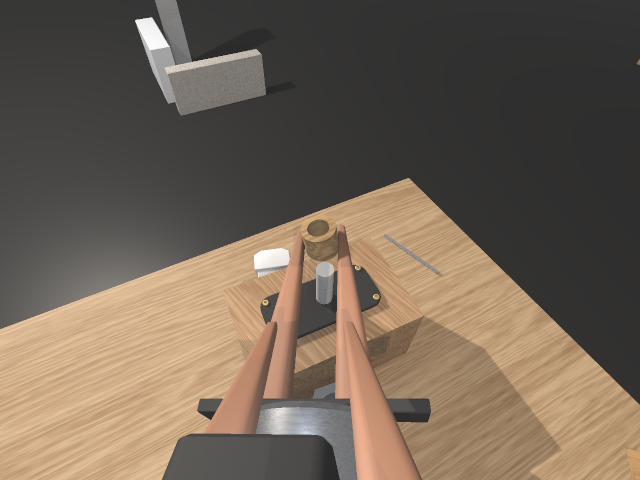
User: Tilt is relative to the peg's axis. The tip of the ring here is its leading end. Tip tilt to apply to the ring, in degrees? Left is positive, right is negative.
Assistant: +9°

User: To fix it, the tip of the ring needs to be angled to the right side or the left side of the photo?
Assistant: It needs to be angled to the left side.

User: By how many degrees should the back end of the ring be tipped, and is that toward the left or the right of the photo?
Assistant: 9°, toward the right.

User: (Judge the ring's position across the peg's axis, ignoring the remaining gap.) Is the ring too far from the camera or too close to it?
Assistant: Too far from the camera, by 2.3 mm.

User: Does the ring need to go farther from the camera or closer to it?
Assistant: Closer to the camera, by 2.3 mm.

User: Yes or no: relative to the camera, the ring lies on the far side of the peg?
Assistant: Yes

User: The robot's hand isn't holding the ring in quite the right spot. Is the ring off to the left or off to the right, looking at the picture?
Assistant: It's off to the left.
